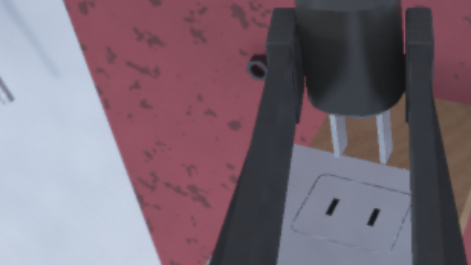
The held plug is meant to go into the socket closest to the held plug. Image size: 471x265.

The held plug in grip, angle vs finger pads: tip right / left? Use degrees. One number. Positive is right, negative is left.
4
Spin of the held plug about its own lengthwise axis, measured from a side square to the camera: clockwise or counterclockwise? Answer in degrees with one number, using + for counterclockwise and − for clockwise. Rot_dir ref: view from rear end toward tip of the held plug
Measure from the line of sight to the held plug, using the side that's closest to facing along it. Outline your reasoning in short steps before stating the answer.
Across its tip, its midline runs from (338, 151) to (389, 157)
Square to the camera, that would run from (337, 157) to (390, 151)
So it's rolled about 21° clockwise
Answer: -21
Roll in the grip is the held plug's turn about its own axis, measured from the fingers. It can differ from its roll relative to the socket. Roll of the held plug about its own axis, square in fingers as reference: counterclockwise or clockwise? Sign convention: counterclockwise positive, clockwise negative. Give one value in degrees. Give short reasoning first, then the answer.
Across its tip, its midline runs from (338, 151) to (389, 157)
Square in the fingers, that would run from (337, 155) to (390, 152)
So it's rolled about 16° clockwise
Answer: -16
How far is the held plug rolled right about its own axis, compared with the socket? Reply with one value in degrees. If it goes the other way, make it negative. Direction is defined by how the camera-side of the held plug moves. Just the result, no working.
3
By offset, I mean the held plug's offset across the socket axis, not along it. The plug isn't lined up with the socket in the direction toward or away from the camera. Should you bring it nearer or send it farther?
Farther
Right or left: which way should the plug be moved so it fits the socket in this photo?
left
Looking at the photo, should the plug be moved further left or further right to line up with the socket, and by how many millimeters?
Further left, 3.7 mm
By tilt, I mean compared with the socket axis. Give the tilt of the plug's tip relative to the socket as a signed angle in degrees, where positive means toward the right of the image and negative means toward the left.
+3°
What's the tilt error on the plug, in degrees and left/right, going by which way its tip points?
3° right
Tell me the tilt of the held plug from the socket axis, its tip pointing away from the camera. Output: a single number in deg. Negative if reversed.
-6
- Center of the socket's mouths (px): (352, 211)
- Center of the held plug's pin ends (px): (363, 154)
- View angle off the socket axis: 43°
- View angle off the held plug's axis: 53°
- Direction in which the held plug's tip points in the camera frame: [0.06, 0.86, 0.51]
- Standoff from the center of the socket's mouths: 25.6 mm
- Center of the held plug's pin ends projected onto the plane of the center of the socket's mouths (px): (366, 219)
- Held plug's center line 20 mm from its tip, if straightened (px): (361, 96)
